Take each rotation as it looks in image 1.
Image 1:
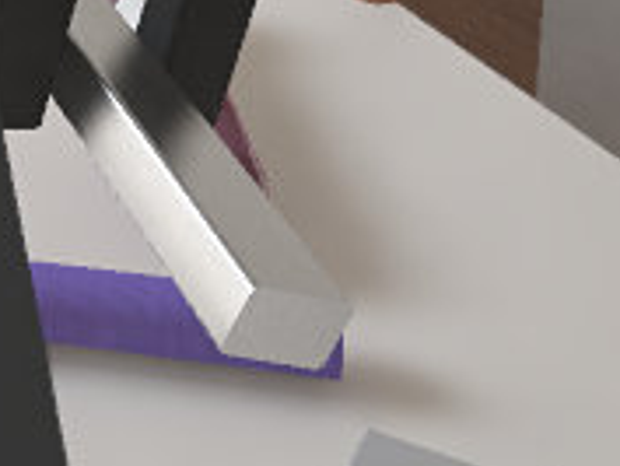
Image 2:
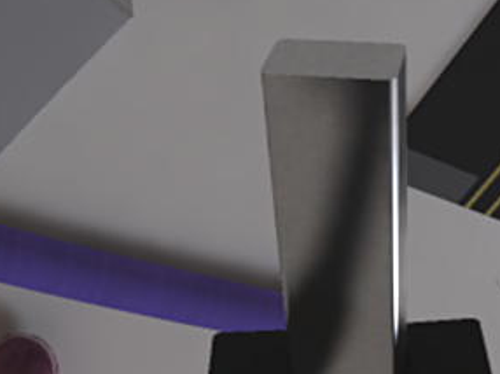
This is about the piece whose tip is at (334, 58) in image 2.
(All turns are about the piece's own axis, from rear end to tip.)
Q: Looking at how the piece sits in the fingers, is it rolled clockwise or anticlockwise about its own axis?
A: clockwise
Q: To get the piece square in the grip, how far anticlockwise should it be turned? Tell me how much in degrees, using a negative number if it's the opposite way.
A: 13
